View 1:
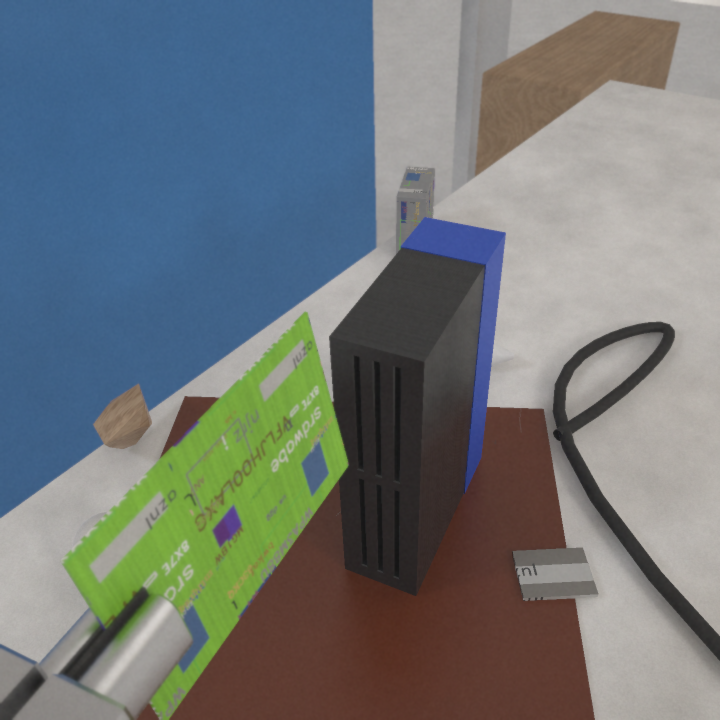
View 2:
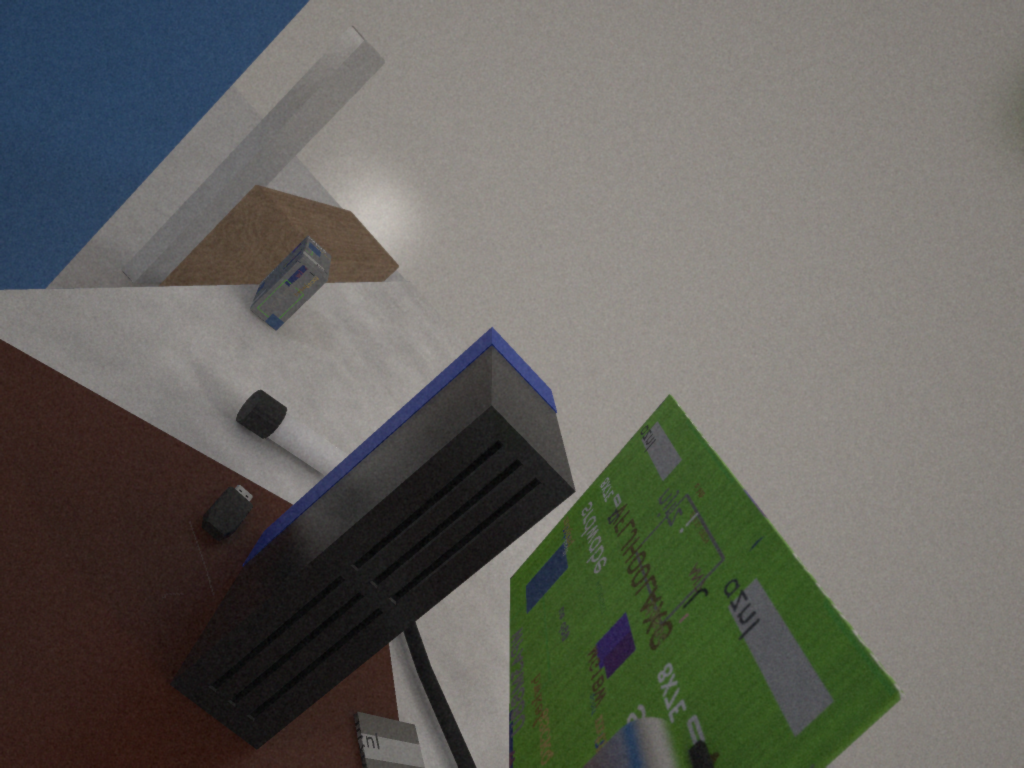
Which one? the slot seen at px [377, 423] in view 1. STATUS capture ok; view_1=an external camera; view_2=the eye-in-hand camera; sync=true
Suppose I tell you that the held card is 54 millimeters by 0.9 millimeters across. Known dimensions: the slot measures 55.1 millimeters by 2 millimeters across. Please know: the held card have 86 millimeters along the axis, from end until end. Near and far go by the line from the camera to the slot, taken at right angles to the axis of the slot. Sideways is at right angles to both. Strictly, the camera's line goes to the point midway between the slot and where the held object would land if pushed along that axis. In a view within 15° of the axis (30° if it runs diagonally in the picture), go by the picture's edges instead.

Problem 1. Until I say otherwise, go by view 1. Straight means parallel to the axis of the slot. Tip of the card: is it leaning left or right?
Right.
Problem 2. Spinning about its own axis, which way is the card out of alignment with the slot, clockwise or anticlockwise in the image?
It's out anticlockwise.
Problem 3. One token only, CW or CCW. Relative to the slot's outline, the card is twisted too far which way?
CCW
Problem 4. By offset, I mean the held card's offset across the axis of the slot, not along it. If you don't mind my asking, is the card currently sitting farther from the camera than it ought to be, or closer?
closer
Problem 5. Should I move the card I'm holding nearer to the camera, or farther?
I should move it farther.
